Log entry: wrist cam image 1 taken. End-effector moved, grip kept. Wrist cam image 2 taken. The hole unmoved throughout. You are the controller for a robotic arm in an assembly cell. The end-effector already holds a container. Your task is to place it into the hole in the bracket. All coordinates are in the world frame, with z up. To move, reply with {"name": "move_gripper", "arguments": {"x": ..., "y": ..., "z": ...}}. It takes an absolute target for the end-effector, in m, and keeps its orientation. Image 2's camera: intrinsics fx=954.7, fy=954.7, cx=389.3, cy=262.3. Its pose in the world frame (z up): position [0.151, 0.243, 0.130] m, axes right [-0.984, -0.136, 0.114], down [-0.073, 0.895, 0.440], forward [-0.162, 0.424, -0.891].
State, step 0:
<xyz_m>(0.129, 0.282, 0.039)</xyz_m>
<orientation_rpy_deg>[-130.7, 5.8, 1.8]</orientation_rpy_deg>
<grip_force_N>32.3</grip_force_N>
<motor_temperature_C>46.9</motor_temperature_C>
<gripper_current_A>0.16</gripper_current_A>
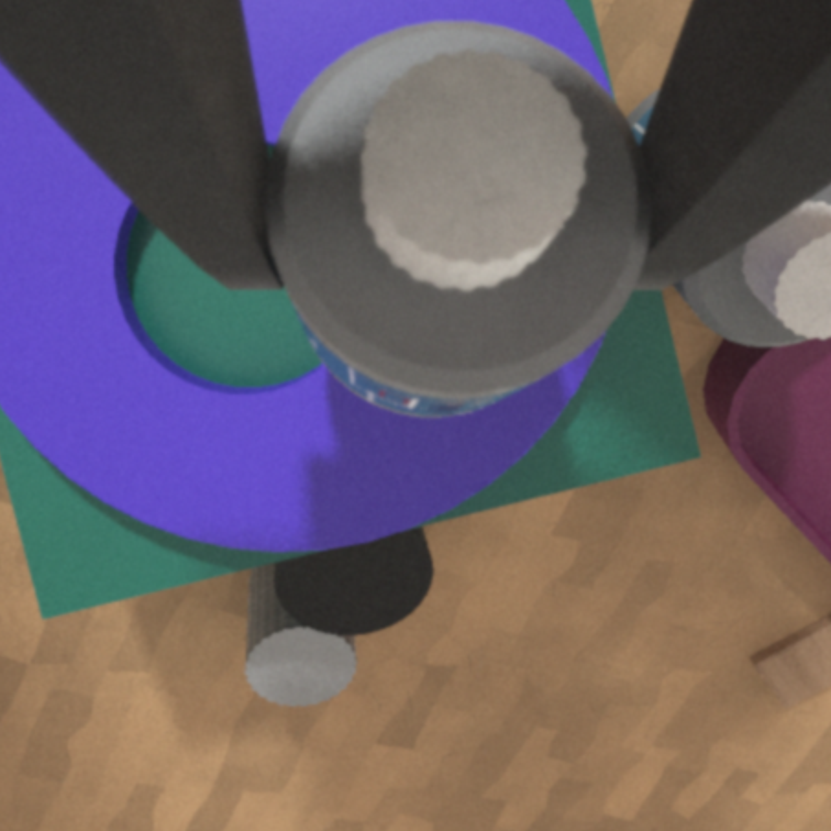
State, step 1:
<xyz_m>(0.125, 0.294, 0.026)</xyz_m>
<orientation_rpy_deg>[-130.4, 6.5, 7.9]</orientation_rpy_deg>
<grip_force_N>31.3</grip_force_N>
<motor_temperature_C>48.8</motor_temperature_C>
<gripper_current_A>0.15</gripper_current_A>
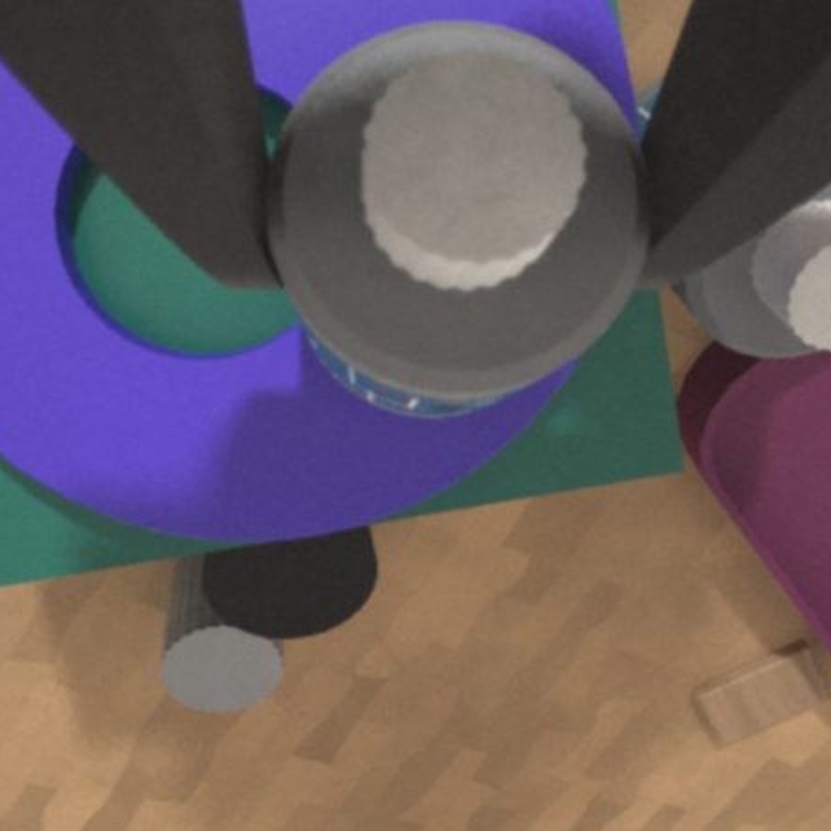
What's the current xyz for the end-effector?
(0.125, 0.294, 0.026)
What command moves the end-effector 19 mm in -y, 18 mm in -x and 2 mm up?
{"name": "move_gripper", "arguments": {"x": 0.107, "y": 0.275, "z": 0.028}}
